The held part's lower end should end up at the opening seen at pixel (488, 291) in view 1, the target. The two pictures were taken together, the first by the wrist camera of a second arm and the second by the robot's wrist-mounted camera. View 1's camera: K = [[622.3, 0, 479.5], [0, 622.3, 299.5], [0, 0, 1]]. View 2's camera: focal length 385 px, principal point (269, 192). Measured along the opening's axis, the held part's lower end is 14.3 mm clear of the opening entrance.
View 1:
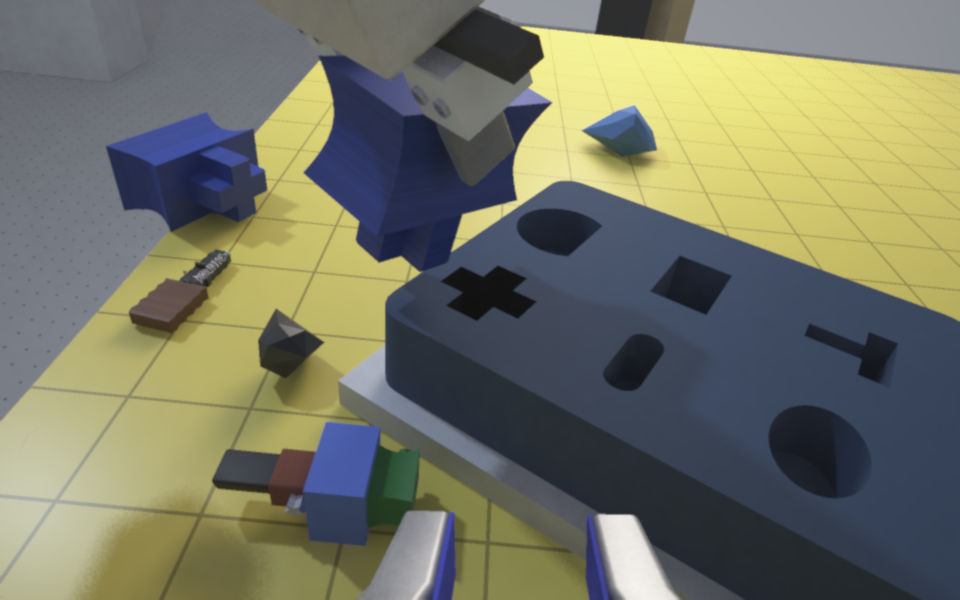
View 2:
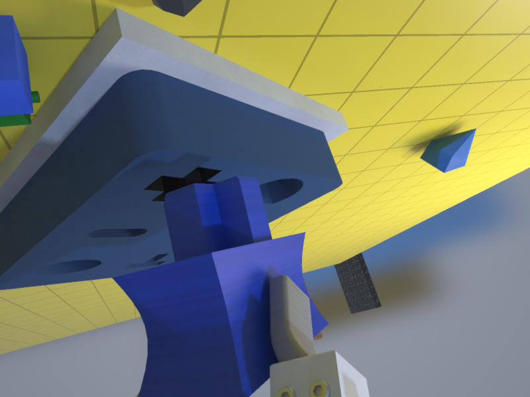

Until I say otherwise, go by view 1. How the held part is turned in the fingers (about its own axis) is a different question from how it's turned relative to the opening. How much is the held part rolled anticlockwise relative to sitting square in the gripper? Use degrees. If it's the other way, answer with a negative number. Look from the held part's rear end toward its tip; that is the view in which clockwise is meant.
5.4
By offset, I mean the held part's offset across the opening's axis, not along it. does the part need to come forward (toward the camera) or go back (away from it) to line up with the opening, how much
forward, 3 mm
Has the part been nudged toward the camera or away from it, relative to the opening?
Away from it
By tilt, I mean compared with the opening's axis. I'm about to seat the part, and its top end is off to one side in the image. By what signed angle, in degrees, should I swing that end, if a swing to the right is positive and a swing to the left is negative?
-11.0°
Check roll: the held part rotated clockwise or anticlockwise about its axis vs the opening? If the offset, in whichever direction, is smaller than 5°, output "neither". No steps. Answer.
Clockwise
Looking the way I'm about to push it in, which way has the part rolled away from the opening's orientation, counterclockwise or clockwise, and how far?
Clockwise, 10.0°.
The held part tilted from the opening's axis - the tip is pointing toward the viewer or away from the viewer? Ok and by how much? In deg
Toward, 0.2°
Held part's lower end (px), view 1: (403, 243)
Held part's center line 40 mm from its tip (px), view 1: (432, 127)
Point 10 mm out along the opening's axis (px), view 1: (491, 266)
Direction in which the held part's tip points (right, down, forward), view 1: [-0.28, 0.77, 0.57]
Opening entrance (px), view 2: (185, 186)
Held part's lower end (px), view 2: (209, 189)
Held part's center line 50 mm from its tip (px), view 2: (244, 345)
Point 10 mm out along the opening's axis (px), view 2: (191, 209)
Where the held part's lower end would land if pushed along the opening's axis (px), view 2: (199, 150)
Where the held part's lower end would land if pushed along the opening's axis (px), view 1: (402, 279)
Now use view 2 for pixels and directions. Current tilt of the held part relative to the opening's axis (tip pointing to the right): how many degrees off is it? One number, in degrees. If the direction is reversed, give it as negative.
1.5
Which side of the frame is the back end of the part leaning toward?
Left
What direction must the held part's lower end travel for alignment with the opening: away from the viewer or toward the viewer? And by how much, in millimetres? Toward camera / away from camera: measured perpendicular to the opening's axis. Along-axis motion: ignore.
Away, 28 mm
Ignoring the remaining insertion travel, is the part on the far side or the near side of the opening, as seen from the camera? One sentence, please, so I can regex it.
It is on the near side.
